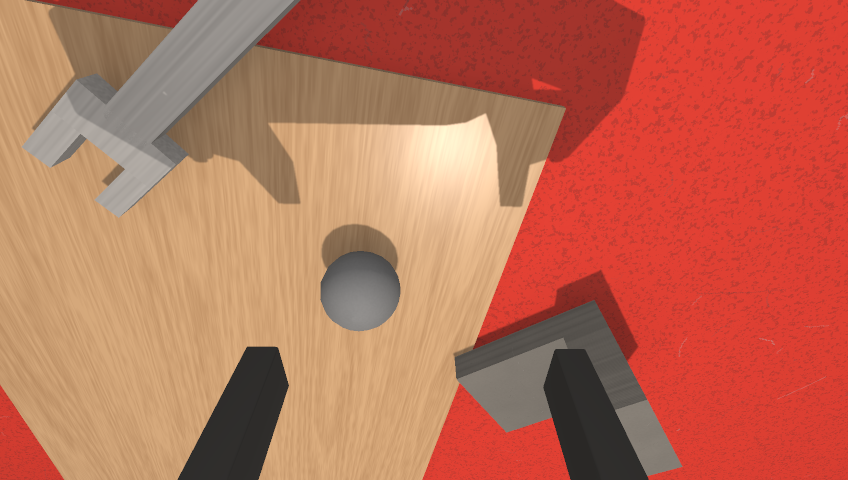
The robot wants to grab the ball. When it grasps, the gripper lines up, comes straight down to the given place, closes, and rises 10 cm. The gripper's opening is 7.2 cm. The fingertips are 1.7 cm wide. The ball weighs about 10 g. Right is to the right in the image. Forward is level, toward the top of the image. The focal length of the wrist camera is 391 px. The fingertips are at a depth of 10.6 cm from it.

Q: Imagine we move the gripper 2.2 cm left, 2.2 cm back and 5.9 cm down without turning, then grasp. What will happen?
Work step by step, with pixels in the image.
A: Open fingertips: (281, 286) and (450, 287)
Their height above the table: 0.8 cm
Way in: clear.
The fingers overlap it by 2.4 cm from their tips.
Width at the pads: 3.1 cm
Once gripped, the pads press on it head-on.
Weight: about 10 g
Center of mass: (360, 290), 0.5 cm horizontally from the middle of where it's gripped
The pads can hold that.
Answer: It's held firmly, and lifts cleanly.

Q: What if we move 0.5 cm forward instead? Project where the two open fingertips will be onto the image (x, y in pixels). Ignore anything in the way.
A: (279, 354) and (552, 356)

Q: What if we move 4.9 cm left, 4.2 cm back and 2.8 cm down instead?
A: (201, 377) and (386, 378)

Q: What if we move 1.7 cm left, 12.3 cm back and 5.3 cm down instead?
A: (324, 430) and (453, 431)
